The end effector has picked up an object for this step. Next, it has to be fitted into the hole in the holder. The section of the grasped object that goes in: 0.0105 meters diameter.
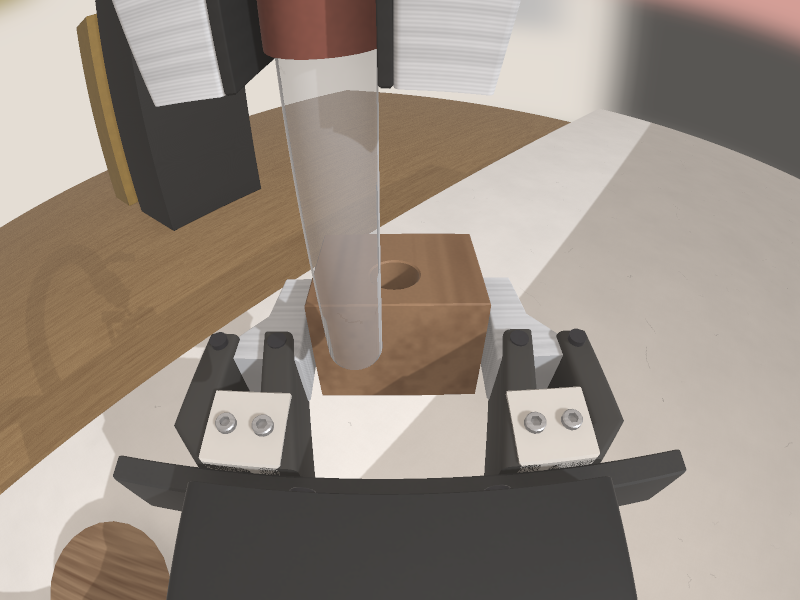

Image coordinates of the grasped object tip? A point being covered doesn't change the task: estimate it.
[355, 349]

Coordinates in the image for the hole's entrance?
[394, 274]

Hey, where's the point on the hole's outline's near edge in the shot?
[396, 288]

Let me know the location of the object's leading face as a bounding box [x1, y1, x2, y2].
[332, 329, 379, 370]

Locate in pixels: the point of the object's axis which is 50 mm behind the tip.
[330, 105]

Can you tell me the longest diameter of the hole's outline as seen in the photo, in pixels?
49 px

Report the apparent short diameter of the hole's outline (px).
28 px

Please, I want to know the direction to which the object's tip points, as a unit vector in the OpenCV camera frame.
[-0.03, 0.61, 0.79]

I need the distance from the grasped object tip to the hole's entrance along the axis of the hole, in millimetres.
1.3 mm

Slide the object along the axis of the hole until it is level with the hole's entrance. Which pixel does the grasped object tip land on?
[356, 353]

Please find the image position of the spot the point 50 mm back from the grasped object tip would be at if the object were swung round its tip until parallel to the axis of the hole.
[334, 78]

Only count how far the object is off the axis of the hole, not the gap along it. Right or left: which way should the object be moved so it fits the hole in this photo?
right

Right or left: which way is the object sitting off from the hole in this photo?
left

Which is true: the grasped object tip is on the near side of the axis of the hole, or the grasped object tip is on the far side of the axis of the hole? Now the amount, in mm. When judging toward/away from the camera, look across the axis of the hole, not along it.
near side, 27.4 mm

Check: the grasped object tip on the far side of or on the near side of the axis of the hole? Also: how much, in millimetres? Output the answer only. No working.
near side, 27.4 mm

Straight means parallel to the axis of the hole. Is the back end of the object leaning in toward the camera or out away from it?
toward

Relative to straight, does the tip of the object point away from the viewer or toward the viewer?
away

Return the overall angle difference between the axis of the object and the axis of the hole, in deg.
14°
